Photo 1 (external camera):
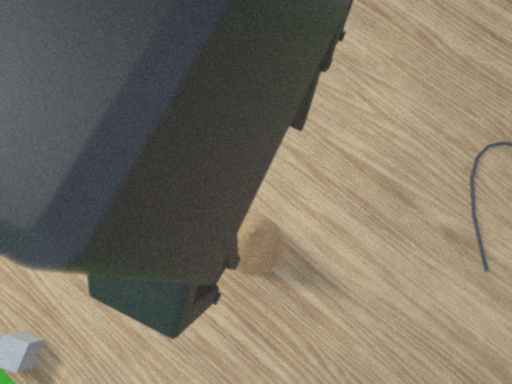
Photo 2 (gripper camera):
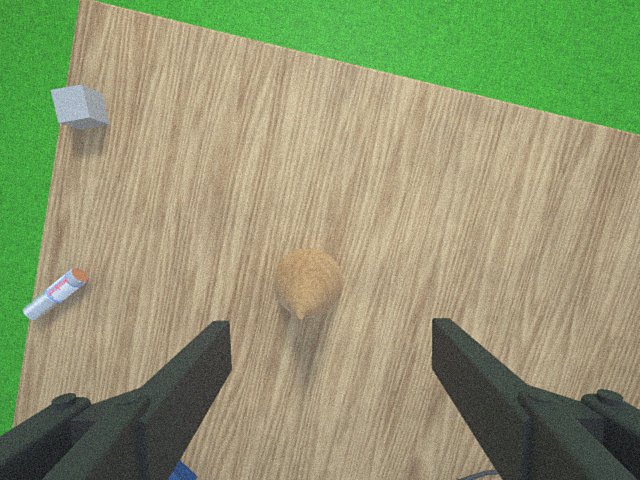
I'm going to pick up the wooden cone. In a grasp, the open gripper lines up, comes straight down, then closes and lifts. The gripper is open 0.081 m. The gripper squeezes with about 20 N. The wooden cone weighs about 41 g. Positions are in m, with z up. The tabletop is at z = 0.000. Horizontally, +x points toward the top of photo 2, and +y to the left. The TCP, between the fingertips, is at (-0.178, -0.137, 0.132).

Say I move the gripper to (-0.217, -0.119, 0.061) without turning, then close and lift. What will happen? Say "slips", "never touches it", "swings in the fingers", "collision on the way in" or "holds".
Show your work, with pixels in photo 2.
Open fingertips: (235, 360) and (366, 359)
Their height above the table: 0.061 m
Way in: clear.
Between the pads: nothing. They close 0.016 m to the side of it.
Answer: never touches it

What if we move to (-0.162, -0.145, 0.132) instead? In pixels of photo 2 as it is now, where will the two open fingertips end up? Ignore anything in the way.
(251, 309) and (455, 307)
